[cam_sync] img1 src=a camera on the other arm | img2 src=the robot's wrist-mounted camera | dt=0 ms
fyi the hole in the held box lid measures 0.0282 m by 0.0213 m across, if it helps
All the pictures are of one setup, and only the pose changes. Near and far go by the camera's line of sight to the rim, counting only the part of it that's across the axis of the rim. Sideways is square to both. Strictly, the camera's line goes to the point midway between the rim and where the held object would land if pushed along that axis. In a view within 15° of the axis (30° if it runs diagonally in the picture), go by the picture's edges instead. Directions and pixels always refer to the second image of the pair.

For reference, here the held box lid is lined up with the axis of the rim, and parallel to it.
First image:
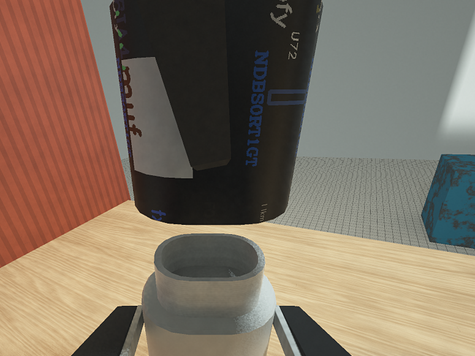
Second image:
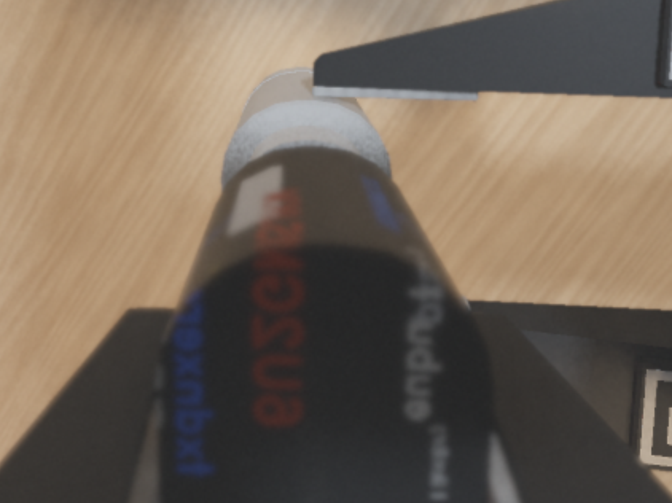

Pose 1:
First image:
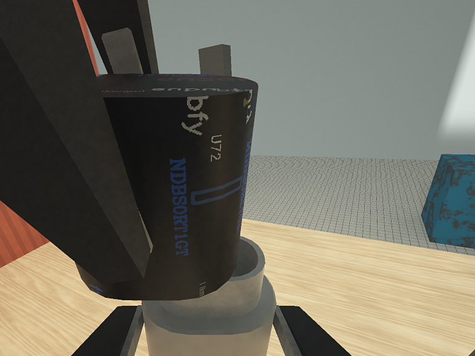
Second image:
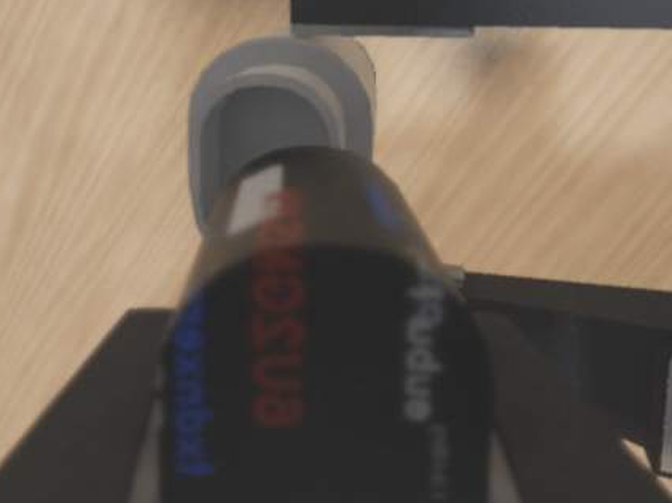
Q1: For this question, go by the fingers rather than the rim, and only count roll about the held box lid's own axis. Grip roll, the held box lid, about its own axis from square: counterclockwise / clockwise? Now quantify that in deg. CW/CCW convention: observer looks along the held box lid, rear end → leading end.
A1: 0 deg
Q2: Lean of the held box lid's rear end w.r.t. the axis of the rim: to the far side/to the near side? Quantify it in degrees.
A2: 3 deg to the near side
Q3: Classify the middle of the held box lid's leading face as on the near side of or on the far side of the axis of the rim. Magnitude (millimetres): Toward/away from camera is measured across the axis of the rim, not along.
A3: 7 mm to the far side
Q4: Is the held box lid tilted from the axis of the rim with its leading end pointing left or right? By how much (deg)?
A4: 7 deg left
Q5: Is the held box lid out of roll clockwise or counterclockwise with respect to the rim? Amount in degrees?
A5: 0 deg

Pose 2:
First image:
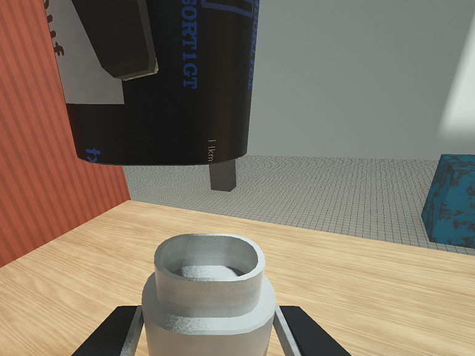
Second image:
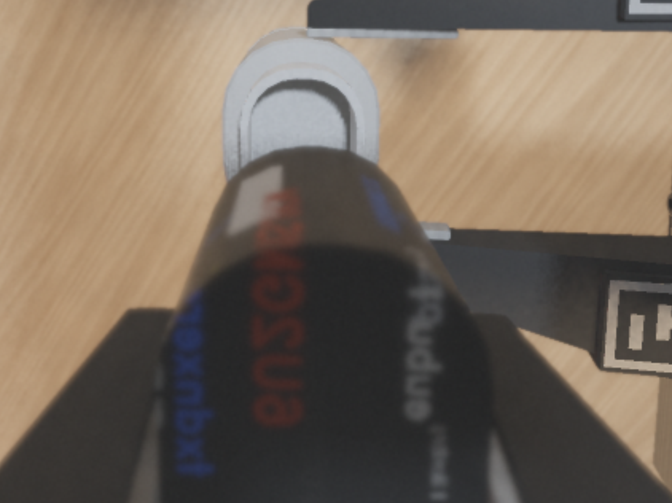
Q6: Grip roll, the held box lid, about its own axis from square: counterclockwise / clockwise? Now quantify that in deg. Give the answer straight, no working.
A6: 0 deg
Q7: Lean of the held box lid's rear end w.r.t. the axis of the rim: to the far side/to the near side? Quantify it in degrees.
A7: 0 deg
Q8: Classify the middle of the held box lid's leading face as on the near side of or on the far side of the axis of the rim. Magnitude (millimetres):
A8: 9 mm to the far side
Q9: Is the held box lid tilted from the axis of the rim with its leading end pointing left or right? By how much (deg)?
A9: 1 deg right
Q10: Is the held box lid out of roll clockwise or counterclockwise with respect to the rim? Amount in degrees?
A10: 0 deg

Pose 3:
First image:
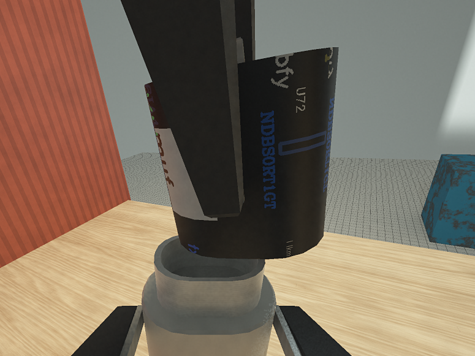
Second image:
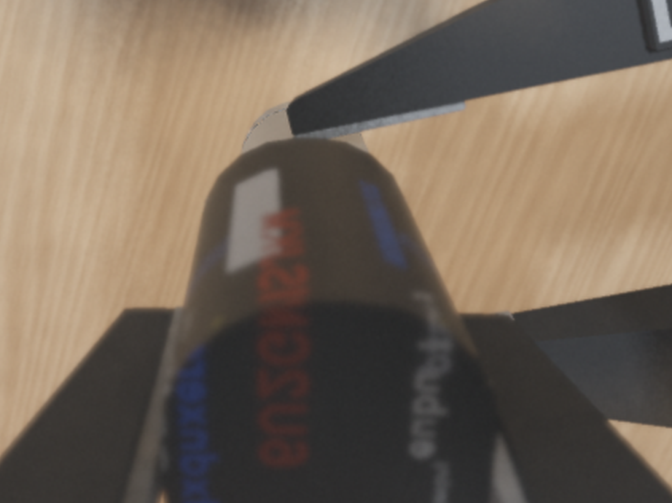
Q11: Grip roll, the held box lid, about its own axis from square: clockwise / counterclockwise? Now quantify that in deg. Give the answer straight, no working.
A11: 0 deg
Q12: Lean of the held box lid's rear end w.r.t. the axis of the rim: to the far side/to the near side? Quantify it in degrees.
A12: 9 deg to the far side
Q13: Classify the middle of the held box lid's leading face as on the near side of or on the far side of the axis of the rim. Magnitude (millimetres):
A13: 8 mm to the near side
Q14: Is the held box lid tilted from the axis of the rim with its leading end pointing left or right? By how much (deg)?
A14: 1 deg left
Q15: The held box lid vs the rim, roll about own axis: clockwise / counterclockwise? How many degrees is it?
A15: 15 deg clockwise

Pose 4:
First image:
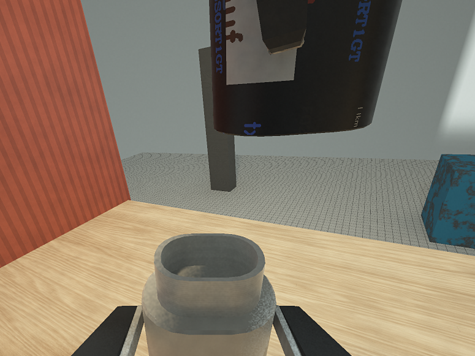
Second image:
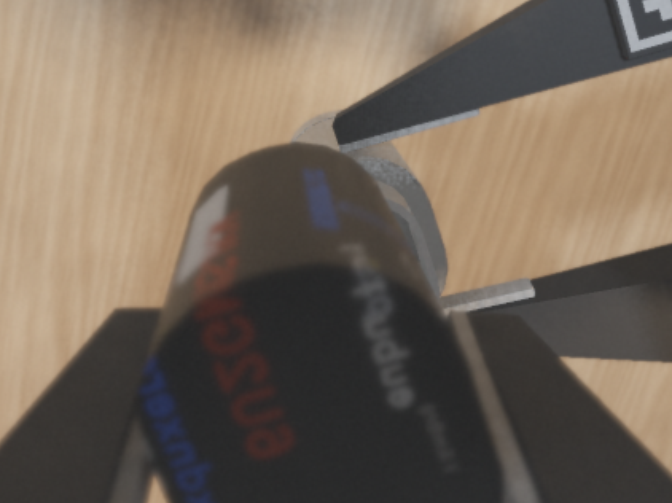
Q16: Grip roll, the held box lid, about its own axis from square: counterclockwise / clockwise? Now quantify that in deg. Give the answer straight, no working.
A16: 19 deg counterclockwise
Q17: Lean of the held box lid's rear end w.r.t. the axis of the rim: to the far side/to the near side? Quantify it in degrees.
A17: 4 deg to the far side
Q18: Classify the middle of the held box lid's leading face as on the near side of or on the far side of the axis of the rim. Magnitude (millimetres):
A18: 15 mm to the near side
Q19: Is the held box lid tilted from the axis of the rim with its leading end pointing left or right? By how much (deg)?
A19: 2 deg left
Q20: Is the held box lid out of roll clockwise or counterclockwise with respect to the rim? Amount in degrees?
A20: 0 deg

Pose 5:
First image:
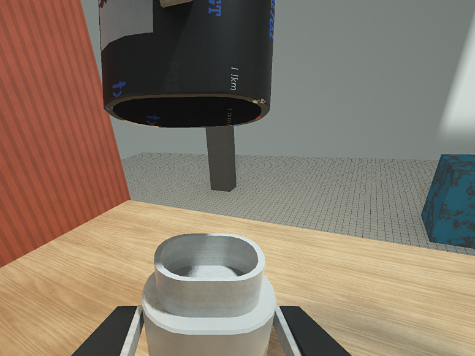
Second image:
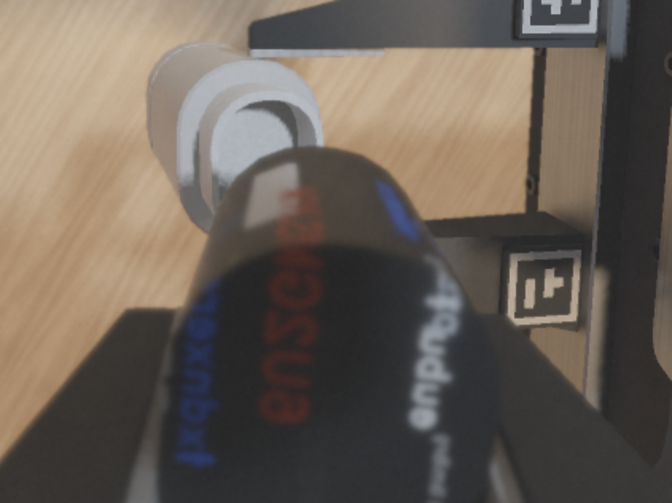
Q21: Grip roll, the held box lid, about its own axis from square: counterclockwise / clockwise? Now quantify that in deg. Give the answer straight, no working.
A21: 5 deg clockwise
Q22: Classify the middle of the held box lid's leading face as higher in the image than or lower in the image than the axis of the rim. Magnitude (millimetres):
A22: 5 mm lower
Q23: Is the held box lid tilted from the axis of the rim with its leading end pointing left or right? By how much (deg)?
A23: 19 deg right
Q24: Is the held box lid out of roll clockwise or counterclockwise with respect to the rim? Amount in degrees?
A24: 5 deg clockwise
